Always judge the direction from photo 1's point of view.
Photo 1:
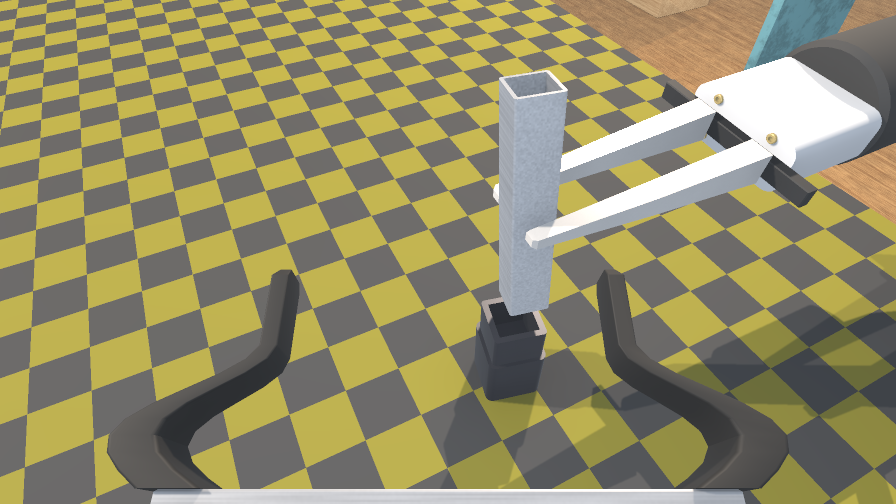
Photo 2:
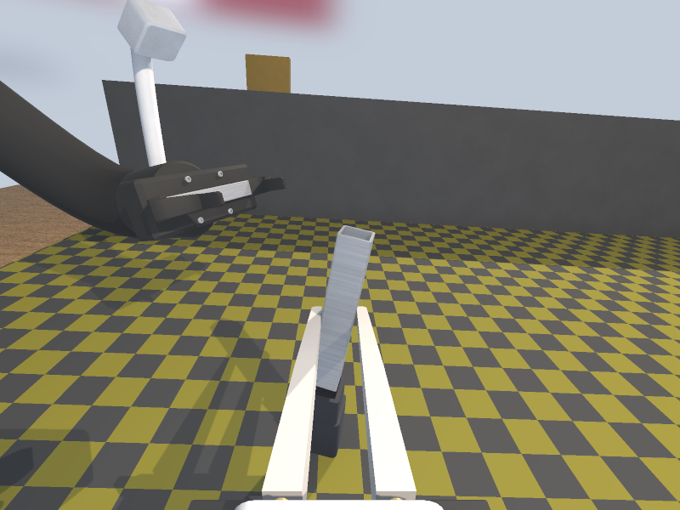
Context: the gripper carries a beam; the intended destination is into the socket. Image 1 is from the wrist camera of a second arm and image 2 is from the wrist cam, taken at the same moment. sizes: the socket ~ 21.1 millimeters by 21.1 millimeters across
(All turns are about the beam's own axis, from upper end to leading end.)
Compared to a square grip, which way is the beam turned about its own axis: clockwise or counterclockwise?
clockwise

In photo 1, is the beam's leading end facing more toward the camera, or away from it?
away
